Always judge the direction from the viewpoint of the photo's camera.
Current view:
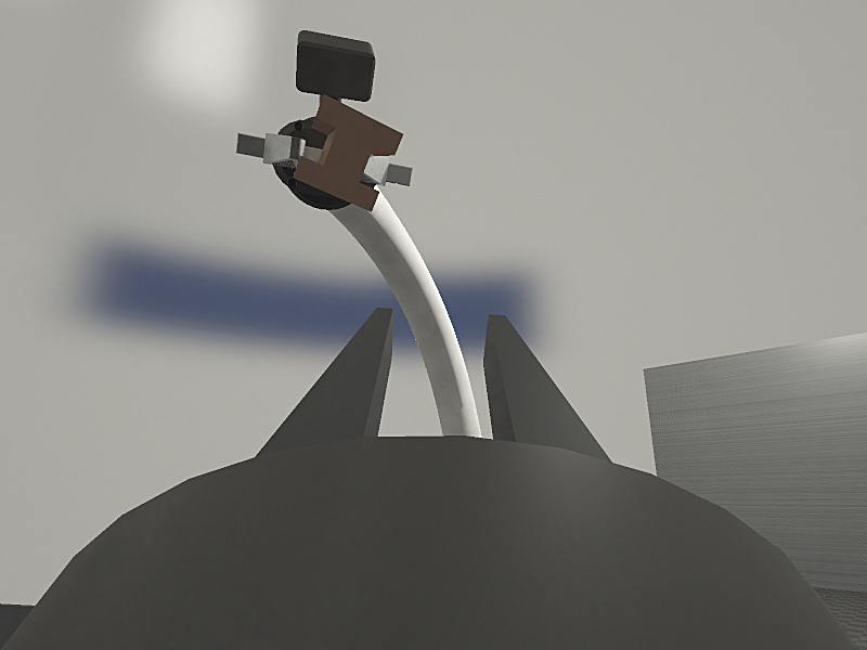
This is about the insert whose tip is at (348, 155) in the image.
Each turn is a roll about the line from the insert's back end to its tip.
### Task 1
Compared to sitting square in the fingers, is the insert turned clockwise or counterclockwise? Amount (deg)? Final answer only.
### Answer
Clockwise, 14°

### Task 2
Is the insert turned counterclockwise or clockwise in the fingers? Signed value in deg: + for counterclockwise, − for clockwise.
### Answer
-14
